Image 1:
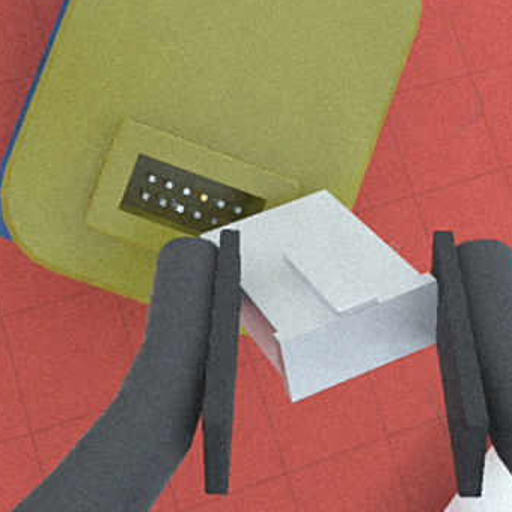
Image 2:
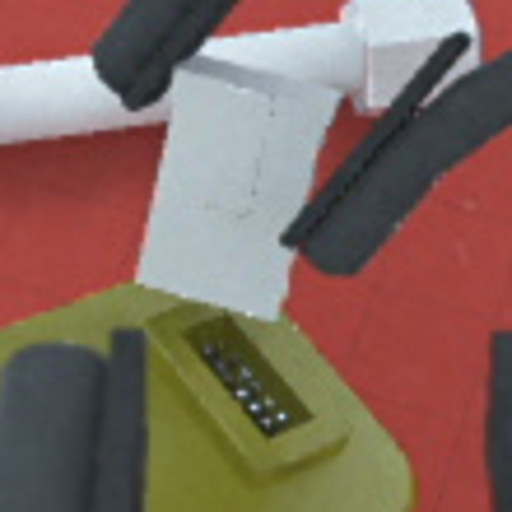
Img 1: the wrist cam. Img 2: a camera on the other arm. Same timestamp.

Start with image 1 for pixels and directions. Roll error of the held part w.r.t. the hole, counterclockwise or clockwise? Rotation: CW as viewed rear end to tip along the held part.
Counterclockwise

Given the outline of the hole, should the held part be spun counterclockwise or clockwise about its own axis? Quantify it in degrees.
Clockwise, 37°

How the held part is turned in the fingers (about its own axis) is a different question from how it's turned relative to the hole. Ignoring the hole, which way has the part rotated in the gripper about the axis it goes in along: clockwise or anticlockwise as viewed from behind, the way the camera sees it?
anticlockwise

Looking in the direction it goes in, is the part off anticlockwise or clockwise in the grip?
anticlockwise

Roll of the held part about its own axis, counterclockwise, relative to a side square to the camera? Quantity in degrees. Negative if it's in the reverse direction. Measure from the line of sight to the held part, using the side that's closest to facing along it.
-27

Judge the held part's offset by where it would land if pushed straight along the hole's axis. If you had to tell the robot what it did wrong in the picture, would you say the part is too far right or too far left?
I'd say it's too far right.

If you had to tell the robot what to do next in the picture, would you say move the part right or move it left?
I'd say move it left.

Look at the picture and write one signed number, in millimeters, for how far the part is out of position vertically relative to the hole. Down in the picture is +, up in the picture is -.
+3.8 mm

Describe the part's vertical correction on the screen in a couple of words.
Move it up

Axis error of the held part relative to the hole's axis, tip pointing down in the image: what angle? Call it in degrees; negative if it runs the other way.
-17

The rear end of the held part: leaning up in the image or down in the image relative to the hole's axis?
Down

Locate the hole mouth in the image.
[193, 204]

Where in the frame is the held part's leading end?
[267, 235]

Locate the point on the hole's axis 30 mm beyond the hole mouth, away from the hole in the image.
[222, 231]

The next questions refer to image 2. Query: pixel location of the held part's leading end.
[209, 293]

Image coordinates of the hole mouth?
[246, 374]

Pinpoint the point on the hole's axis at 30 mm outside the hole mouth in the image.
[317, 206]

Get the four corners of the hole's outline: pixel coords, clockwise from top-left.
[178, 331], [227, 312], [316, 418], [266, 440]

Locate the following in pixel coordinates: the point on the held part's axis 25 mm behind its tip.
[252, 107]

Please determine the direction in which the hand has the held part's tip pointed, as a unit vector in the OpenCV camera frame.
[-0.21, 0.93, 0.30]

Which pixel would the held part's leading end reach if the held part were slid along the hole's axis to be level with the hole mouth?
[200, 316]

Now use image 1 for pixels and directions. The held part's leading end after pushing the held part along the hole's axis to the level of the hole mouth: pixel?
[262, 231]

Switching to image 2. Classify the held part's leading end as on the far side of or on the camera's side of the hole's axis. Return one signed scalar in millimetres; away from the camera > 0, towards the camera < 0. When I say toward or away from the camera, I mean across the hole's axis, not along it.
6.2

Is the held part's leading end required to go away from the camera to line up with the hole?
No
